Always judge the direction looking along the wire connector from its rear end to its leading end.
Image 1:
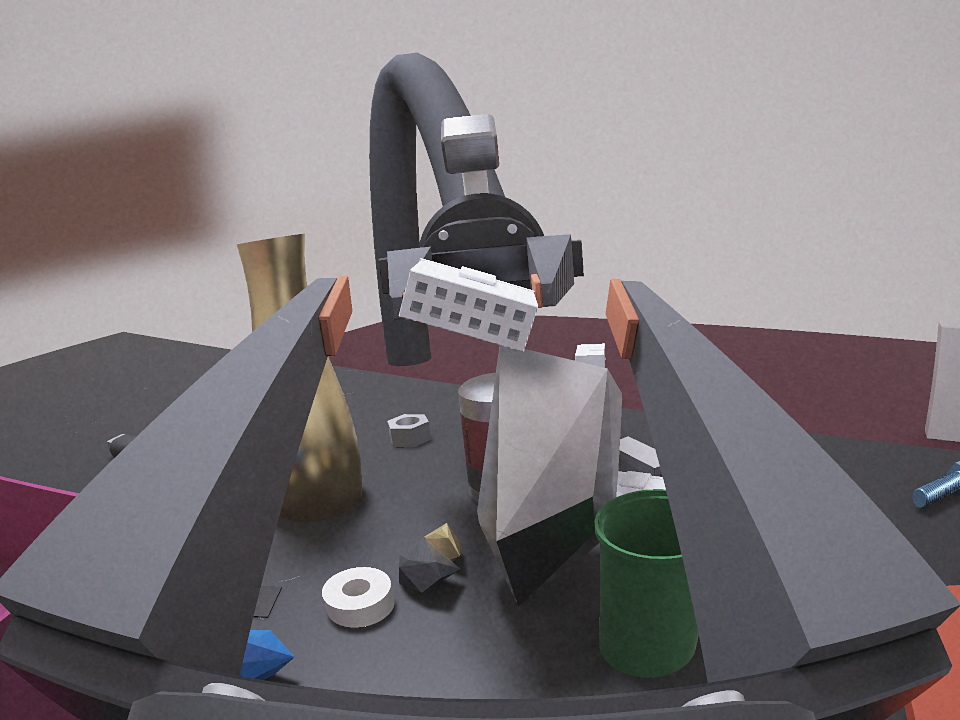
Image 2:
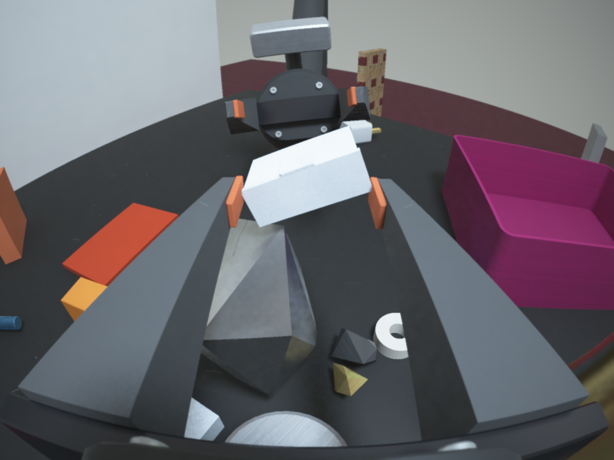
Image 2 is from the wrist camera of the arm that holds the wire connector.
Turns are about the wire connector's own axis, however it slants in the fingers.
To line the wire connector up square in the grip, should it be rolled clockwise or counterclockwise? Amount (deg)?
22° clockwise

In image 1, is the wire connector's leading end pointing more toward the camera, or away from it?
toward

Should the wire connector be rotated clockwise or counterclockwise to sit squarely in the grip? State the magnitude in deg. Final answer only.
22° clockwise
